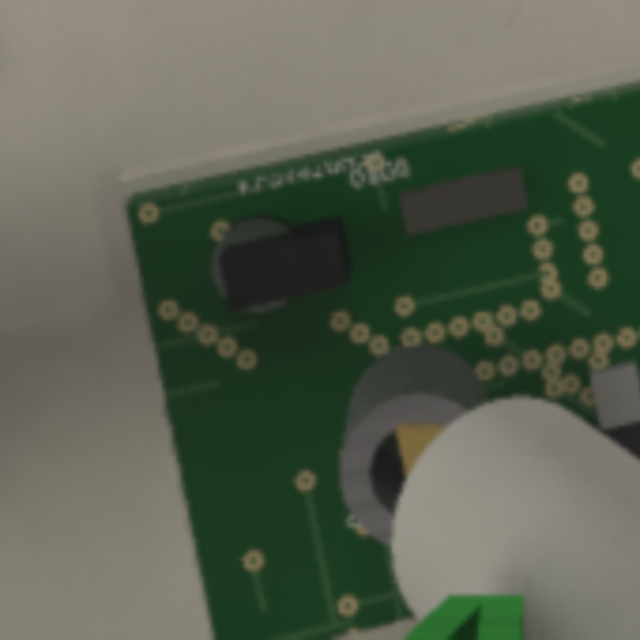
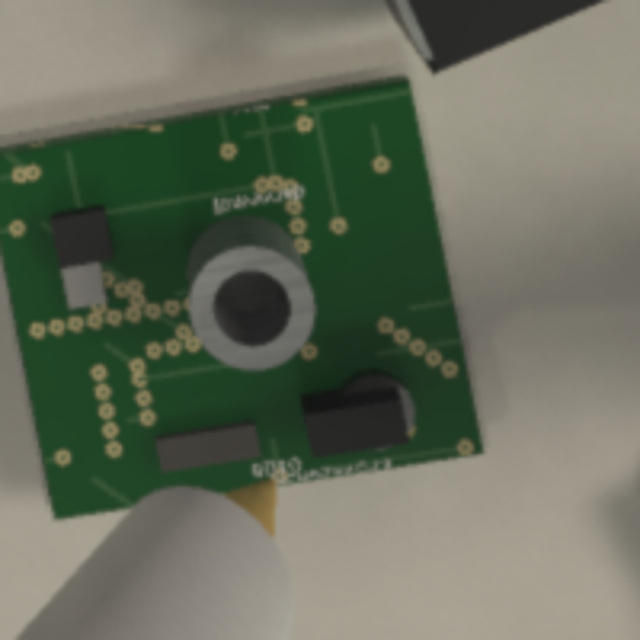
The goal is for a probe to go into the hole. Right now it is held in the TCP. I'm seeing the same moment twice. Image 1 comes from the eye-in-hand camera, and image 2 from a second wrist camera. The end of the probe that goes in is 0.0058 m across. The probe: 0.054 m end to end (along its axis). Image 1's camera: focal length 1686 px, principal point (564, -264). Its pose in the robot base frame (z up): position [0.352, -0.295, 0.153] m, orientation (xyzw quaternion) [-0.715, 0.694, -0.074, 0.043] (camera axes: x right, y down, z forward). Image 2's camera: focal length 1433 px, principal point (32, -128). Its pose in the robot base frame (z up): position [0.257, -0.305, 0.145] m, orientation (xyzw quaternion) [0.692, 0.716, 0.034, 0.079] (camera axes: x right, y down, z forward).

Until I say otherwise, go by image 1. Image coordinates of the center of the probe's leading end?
(402, 429)
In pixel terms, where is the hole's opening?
(417, 471)
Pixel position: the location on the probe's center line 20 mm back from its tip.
(529, 542)
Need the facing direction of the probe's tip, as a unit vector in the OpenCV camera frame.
[-0.44, 0.05, 0.90]
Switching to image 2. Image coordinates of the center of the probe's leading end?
(272, 483)
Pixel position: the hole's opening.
(251, 308)
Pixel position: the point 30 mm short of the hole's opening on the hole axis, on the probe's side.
(276, 442)
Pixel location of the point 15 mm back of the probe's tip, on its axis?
(209, 570)
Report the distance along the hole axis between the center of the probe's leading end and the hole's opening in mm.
16 mm
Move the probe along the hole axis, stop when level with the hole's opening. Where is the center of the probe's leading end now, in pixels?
(259, 406)
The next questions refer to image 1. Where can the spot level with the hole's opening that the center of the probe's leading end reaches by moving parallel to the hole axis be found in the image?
(407, 348)
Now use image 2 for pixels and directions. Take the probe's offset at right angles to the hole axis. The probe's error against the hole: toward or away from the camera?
Away
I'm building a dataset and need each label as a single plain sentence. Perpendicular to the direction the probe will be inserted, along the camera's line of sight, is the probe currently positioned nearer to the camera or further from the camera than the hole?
It is positioned further from the camera.
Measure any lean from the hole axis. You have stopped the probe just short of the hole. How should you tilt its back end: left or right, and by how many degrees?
Right, 22°
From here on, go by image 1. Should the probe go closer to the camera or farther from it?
Farther
